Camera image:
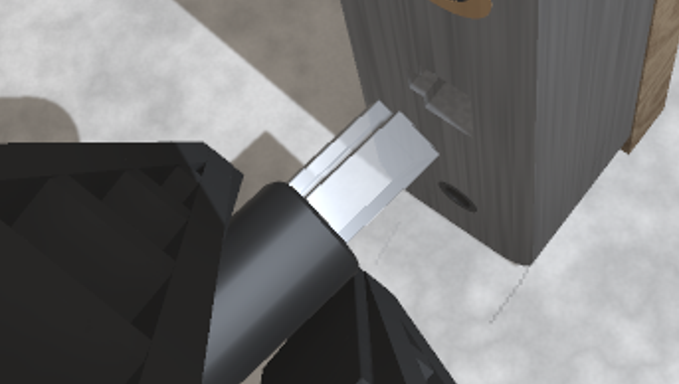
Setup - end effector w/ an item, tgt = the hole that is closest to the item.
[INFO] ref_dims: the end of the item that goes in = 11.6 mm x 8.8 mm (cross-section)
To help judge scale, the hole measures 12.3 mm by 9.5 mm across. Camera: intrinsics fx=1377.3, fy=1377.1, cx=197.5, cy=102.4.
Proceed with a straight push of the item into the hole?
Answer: No. Swing the item's tail end 8 degrees right, pivoting on its leading end. Roll it 26 degrees counterclockwise, as seen from its tail end. Move the item 0.0011 m right and 0.0044 m away from the camera. Then push it straight in.
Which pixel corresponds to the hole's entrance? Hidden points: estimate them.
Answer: [446, 102]
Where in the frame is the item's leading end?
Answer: [407, 136]
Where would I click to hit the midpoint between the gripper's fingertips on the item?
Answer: [253, 272]
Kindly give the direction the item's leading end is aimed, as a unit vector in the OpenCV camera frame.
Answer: [0.73, -0.66, 0.17]
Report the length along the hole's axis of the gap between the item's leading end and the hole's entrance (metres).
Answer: 0.0076 m
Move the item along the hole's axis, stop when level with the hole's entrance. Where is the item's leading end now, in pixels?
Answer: [446, 87]
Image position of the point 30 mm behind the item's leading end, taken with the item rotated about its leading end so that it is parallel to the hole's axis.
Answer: [243, 339]
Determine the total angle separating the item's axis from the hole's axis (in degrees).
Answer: 8 degrees
